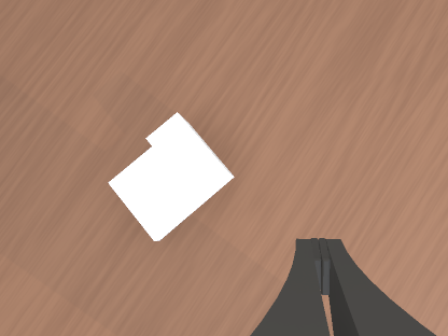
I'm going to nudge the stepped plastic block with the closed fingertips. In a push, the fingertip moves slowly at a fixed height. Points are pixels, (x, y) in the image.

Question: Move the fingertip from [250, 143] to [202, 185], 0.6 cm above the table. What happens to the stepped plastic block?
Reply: It slides, and turns clockwise by about 45° (seen from above).
